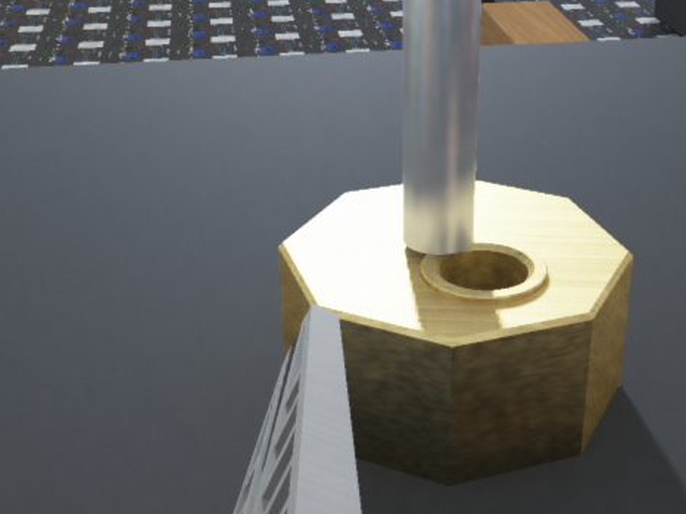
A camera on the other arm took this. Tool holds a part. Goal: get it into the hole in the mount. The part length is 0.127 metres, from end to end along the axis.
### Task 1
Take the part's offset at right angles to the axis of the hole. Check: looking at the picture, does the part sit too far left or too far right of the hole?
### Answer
Too far left
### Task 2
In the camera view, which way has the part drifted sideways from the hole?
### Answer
To the left
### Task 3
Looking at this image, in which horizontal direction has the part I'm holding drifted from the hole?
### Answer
To the left.
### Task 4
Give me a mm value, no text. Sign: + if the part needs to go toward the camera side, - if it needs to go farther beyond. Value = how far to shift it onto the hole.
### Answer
13.4
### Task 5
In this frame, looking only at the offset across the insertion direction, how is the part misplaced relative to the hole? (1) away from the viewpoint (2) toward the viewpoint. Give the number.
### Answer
1
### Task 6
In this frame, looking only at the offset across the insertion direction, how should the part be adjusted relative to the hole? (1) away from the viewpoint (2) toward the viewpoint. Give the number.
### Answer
2
